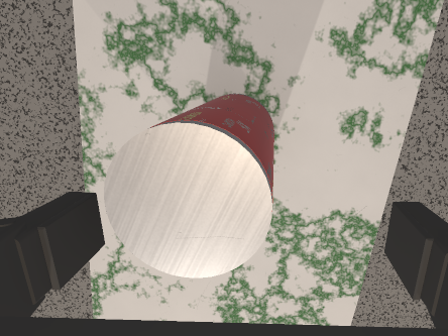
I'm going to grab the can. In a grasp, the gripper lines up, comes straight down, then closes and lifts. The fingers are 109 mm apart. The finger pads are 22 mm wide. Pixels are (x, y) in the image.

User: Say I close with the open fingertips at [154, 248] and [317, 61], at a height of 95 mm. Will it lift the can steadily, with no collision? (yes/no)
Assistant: yes
